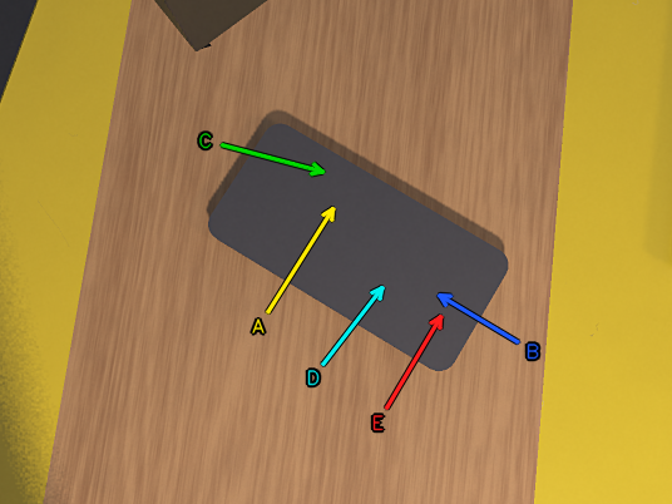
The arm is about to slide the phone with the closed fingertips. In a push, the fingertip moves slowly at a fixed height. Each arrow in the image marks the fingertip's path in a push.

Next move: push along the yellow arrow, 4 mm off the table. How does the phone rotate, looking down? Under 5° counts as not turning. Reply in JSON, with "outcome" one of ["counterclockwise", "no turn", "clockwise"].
{"outcome": "clockwise"}
